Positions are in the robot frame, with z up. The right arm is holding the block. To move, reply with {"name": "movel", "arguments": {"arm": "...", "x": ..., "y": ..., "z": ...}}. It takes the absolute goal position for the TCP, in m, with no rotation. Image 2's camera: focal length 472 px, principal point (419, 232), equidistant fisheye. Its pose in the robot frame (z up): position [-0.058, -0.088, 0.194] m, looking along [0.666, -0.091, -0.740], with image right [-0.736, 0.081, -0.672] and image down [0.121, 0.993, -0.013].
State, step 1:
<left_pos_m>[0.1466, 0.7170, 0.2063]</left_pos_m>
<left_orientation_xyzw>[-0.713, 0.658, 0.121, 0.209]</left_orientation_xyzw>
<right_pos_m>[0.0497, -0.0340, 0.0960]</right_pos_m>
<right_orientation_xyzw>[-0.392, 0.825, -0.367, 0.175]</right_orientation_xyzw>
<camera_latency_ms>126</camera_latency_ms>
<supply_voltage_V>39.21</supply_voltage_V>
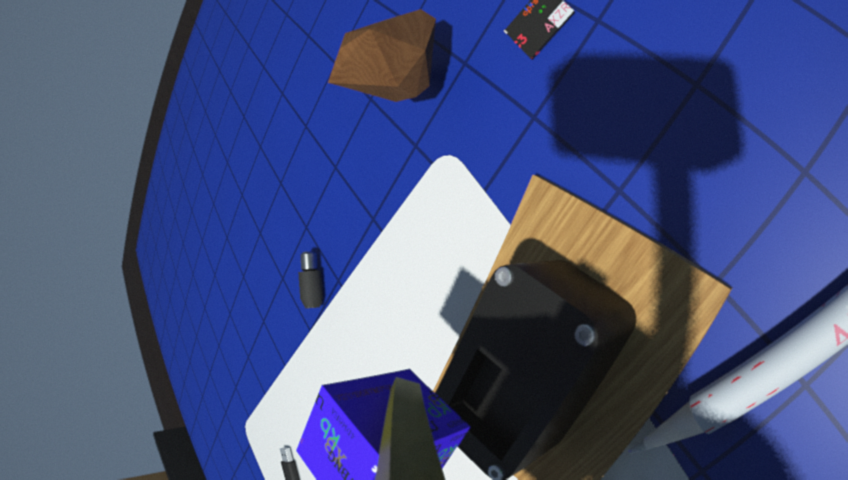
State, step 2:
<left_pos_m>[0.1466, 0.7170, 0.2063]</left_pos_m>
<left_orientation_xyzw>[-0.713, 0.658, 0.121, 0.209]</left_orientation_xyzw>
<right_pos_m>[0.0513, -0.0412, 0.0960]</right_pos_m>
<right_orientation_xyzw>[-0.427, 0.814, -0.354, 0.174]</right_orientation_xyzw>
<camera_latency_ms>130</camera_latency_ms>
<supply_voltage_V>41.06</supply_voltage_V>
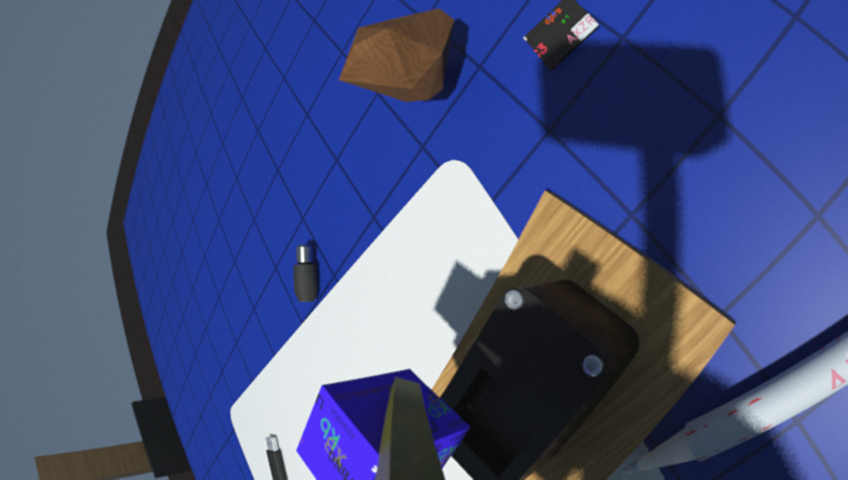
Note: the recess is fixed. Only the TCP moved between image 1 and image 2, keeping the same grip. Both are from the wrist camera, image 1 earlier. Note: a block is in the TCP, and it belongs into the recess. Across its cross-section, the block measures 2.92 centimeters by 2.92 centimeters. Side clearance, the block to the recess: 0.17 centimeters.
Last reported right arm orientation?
[-0.427, 0.814, -0.354, 0.174]
